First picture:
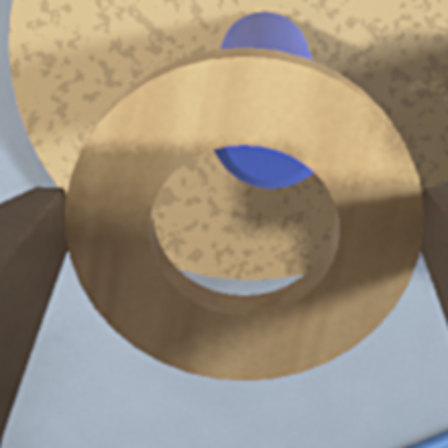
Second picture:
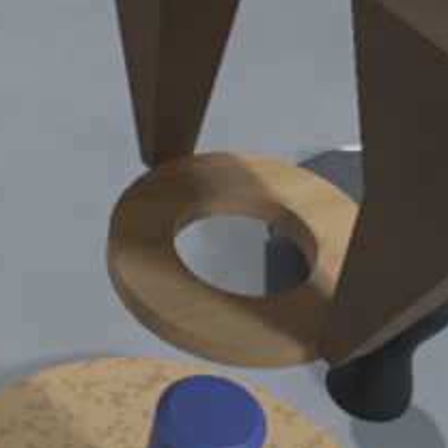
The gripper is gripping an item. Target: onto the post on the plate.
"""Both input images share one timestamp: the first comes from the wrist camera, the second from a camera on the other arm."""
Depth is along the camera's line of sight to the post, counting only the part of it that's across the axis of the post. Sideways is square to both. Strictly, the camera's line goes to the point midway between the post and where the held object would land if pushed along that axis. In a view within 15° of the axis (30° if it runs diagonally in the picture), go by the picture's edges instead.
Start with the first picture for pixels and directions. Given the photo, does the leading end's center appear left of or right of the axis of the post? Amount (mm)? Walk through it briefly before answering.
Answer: Leading end at (244, 216), post at (272, 135)
Gap along the axis ≈ 30.3 mm
Pushed straight on, it lands at (244, 130)
Its miss has a component of 27.8 px left
Scale that way ≈ 6.93 px/mm
Offset = 27.8 / 6.93 = 4.0 mm
Answer: left, 4.0 mm
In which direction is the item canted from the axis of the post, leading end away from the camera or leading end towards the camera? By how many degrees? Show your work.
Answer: If it were straight, the item would be seen about 24° from end-on
It's seen about 24° from end-on
Its rear end leans 24 - 24 = 0°
Answer: 0°
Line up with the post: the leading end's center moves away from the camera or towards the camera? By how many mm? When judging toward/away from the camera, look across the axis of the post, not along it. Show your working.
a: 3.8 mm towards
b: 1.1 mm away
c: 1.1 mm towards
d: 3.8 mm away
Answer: The first picture: leading end at (244, 216), post at (272, 135)
The second picture: leading end at (239, 264), post at (213, 411)
Let g be the gap along the axis, d the offset away from the first picture's camera, and s the offset to the right in the first picture
s ≈ -4.0 mm
In the first picture it looks 8.5 mm out along the axis: 0.32 g + 0.95 d + 0.05 s = 8.5
In the second picture it looks 20.9 mm out along the axis: 0.6 g - 0.63 d - 0.49 s = 20.9
Solving: g = 30.4 mm, d = -1.1 mm
Answer: b
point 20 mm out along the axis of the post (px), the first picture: (277, 188)
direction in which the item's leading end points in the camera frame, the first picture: [0.00, -0.21, 0.98]
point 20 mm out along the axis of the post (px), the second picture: (237, 332)
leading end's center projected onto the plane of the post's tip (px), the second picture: (203, 391)
